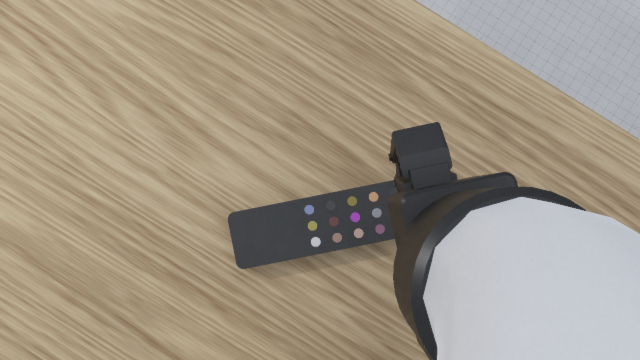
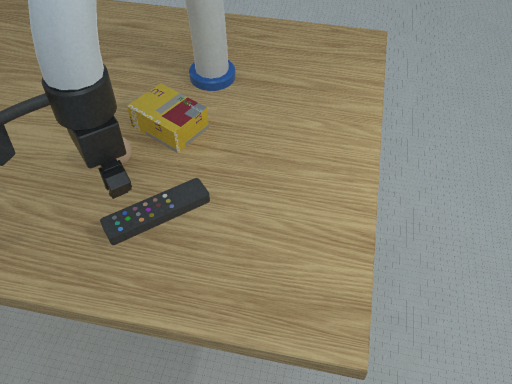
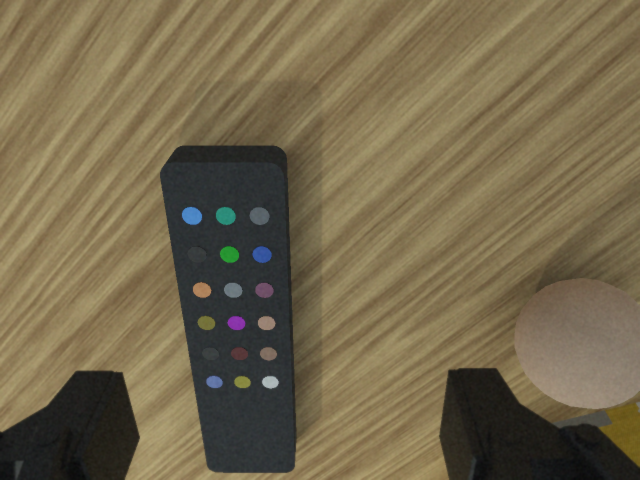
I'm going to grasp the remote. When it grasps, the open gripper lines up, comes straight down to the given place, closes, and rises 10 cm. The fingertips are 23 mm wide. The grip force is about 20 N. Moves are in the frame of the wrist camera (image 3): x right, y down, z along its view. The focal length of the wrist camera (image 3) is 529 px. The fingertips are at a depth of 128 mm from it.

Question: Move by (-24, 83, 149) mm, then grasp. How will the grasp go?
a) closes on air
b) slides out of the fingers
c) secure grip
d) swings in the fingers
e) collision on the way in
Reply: a

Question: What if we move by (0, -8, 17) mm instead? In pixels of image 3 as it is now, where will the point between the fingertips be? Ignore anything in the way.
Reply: (290, 356)

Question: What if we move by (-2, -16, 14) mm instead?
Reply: (284, 328)
